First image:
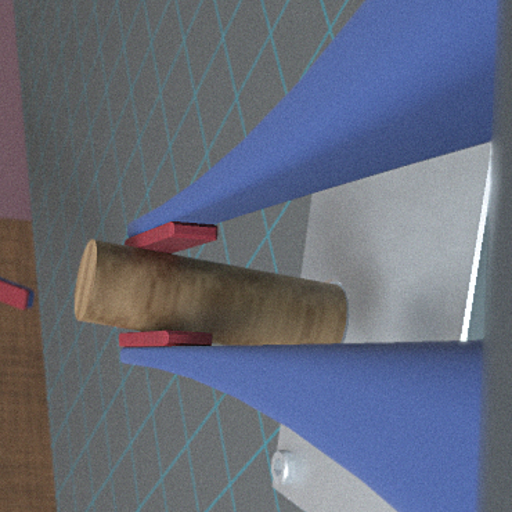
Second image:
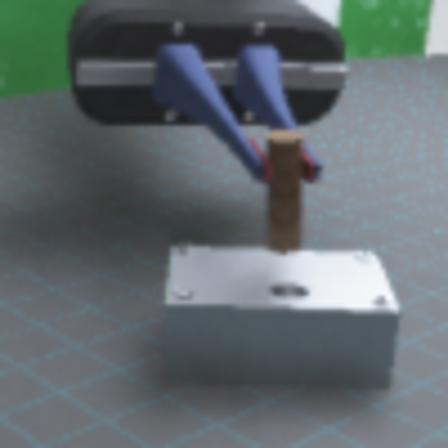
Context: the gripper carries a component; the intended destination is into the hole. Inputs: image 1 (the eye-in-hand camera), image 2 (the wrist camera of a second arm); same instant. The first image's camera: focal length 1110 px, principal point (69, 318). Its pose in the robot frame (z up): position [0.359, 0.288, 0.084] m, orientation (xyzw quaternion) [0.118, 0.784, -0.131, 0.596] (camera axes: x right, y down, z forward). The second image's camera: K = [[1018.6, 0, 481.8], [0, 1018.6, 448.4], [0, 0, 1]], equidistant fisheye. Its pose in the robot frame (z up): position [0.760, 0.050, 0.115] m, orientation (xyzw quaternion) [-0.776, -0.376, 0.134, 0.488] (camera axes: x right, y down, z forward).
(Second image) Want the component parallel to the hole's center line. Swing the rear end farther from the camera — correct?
yes
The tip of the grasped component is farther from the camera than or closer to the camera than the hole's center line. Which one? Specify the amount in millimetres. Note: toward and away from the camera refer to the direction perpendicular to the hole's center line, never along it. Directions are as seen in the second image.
16.0 mm farther
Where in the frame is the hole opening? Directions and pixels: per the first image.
(328, 318)
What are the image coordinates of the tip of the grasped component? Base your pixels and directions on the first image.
(328, 323)
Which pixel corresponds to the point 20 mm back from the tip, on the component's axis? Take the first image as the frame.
(203, 300)
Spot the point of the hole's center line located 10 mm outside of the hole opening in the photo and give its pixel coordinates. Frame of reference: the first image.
(274, 314)
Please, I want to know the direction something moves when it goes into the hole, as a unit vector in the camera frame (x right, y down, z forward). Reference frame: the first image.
[0.96, 0.06, 0.26]
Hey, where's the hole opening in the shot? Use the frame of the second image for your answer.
(289, 290)
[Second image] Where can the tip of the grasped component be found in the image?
(283, 246)
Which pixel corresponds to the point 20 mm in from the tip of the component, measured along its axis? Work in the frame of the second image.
(284, 189)
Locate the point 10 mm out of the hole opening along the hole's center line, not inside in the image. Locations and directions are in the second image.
(292, 260)
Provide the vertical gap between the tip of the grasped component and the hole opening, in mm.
8.7
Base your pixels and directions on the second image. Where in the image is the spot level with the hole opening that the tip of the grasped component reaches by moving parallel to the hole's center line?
(281, 271)
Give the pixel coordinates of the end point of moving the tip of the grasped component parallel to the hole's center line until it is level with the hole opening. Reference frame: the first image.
(379, 326)
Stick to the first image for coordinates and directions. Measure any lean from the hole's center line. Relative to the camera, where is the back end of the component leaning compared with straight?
Away from the camera
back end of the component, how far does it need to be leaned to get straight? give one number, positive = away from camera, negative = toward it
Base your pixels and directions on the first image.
-3.1°
